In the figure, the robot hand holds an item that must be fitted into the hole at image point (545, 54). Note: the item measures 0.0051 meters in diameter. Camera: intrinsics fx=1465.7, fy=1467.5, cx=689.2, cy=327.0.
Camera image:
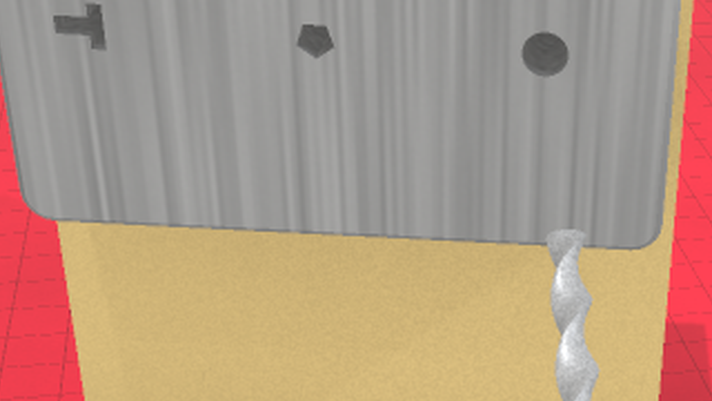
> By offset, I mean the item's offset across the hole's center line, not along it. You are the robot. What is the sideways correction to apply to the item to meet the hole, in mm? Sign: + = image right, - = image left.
-4.2 mm
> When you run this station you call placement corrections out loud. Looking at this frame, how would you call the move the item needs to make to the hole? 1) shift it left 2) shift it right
1
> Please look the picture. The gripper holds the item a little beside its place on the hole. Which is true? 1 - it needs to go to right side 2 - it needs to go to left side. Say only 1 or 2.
2
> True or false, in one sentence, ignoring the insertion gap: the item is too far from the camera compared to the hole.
True, it is too far from the camera.
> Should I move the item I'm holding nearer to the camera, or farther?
I should move it nearer.
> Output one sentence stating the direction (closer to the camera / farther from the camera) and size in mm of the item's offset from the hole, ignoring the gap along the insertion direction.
The item is 21.4 mm farther from the camera.
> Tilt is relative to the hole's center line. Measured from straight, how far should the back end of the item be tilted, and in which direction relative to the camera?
9°, toward the camera
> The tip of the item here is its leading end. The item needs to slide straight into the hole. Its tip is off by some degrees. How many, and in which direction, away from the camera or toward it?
9 degrees, toward the camera.
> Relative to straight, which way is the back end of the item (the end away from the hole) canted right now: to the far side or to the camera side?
Far side
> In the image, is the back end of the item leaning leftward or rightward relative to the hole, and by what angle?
Rightward, 5°
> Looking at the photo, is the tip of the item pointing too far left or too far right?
It's pointing too far left.
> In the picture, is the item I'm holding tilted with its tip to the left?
Yes
